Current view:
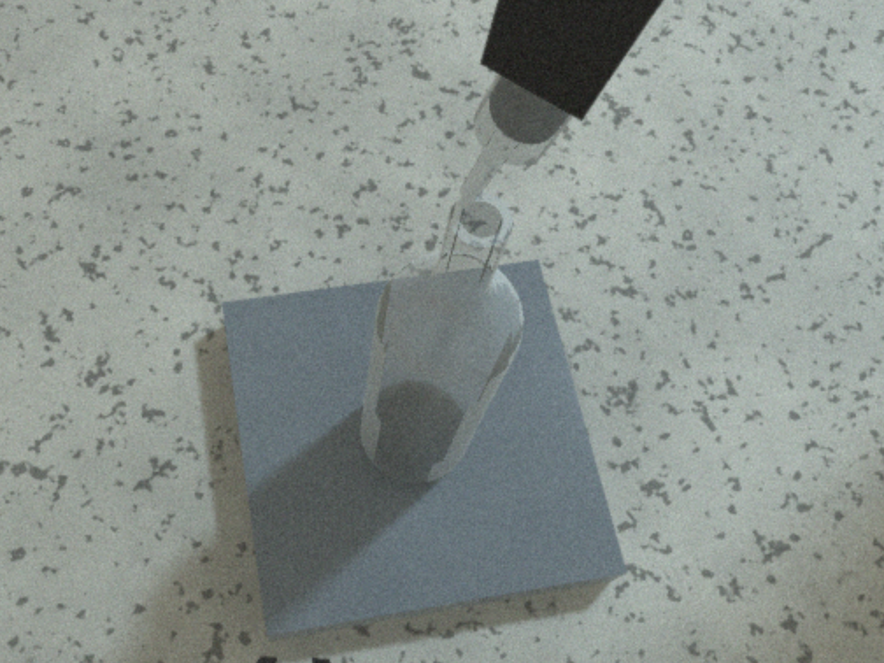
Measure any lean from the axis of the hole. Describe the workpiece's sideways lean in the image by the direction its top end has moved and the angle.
Right, 10°

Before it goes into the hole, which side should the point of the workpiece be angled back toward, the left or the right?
It should be angled back toward the right.

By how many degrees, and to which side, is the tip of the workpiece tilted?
10° to the left

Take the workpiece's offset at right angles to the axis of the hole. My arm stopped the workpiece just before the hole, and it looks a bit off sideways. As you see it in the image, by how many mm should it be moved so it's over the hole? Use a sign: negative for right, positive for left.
-3.6 mm

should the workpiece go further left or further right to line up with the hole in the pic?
further right

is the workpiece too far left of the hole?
yes

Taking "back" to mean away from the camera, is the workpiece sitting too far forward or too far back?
too far back

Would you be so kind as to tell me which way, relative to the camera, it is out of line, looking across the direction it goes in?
Away from the camera

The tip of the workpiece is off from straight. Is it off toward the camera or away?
away

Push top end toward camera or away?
away

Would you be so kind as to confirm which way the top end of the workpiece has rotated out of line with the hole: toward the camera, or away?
Toward
